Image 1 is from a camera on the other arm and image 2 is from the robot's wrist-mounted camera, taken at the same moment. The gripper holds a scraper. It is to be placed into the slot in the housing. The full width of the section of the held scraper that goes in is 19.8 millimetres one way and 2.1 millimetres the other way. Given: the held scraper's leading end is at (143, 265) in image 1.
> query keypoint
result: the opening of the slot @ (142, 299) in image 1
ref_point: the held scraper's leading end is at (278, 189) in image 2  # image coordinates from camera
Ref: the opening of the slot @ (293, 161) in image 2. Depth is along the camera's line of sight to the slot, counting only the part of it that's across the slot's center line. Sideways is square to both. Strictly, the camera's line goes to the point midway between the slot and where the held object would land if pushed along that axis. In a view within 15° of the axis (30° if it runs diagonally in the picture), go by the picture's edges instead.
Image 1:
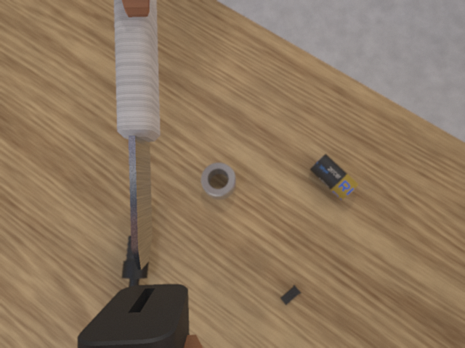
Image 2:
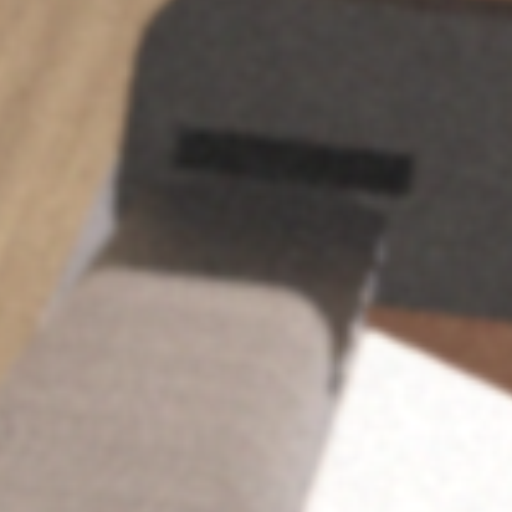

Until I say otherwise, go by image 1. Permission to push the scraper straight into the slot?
Yes. It's lined up and straight, so guide it straight in.
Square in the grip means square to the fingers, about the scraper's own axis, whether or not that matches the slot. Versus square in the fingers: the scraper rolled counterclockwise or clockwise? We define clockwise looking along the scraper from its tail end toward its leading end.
Clockwise
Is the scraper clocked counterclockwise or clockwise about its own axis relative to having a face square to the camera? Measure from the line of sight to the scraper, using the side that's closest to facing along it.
Clockwise
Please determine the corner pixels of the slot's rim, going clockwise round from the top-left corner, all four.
(145, 288), (155, 288), (140, 312), (127, 312)
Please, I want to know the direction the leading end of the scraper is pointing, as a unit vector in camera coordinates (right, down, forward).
[0.03, 1.00, -0.02]
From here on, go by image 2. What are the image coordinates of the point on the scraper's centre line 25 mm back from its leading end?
(232, 279)
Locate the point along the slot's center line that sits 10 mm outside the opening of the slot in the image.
(278, 191)
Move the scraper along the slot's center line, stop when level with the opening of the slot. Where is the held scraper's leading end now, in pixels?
(295, 156)
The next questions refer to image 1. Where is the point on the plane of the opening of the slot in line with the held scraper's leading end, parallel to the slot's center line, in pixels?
(144, 299)
